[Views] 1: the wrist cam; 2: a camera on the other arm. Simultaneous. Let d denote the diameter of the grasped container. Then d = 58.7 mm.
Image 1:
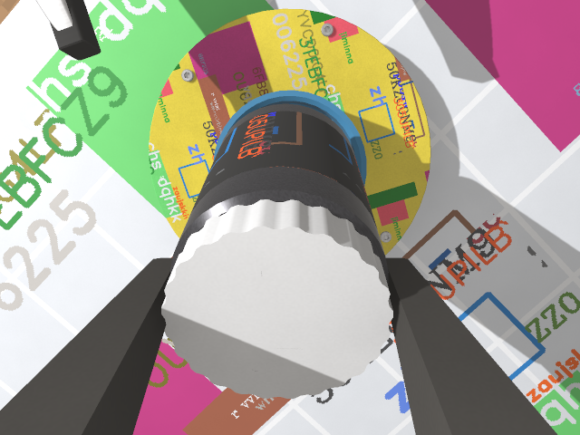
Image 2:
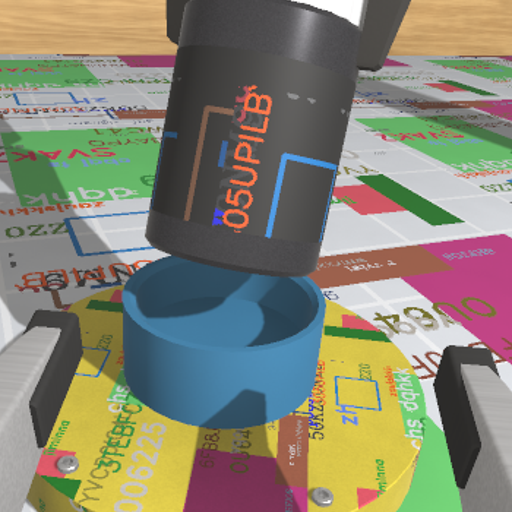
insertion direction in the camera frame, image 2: [-0.06, 0.89, 0.45]
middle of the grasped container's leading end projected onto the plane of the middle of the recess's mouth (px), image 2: (227, 295)
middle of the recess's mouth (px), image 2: (224, 294)
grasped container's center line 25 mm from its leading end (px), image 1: (284, 198)
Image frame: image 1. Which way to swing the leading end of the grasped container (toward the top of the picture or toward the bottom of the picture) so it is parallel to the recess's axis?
down
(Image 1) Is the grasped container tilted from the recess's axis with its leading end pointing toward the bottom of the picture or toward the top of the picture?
up
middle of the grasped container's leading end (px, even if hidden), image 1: (286, 170)
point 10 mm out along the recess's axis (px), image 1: (289, 171)
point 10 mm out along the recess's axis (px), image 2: (226, 268)
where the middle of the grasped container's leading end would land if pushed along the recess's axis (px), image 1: (287, 167)
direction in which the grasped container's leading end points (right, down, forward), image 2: [-0.19, 0.97, 0.15]
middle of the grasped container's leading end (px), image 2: (229, 256)
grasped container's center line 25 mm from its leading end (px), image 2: (244, 184)
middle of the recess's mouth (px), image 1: (290, 169)
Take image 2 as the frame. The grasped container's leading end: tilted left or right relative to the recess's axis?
left
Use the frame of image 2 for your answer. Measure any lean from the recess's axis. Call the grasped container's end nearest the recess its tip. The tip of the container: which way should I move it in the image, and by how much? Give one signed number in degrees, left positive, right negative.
-7°
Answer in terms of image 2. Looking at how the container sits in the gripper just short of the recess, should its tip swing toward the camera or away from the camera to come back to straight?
Its tip should swing 18° away from the camera.
